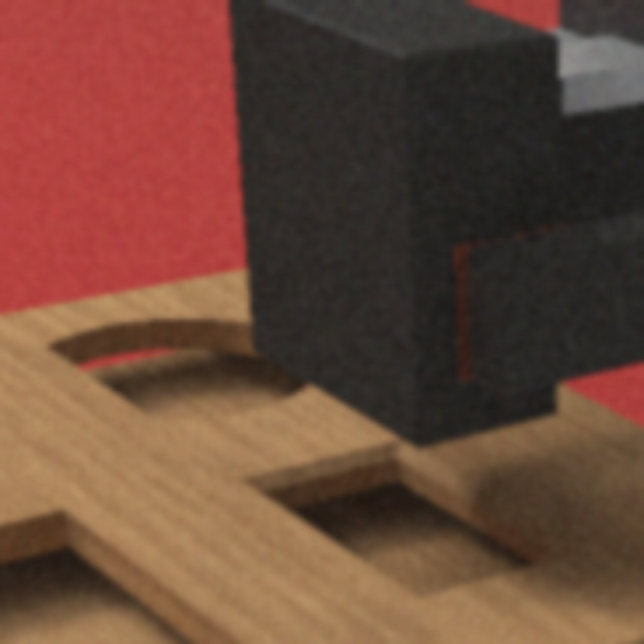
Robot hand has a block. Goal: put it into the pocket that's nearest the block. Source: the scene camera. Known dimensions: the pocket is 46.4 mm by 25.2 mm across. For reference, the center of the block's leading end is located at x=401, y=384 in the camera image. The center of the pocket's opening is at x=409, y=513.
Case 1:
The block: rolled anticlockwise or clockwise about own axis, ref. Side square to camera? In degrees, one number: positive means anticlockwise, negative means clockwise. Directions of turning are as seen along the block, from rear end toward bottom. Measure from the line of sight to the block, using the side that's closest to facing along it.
32
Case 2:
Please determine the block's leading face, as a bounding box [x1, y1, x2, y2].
[256, 325, 553, 450]
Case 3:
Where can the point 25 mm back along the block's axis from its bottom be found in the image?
x=395, y=213
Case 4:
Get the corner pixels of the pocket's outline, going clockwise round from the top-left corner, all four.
x=256, y=480, x=397, y=445, x=568, y=547, x=422, y=590
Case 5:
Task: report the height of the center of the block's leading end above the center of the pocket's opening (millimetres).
20.4
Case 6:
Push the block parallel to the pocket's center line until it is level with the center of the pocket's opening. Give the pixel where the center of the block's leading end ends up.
x=406, y=513
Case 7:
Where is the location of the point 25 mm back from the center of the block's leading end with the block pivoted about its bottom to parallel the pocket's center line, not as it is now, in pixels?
x=395, y=212
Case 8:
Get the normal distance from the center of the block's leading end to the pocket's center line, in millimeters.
0.5
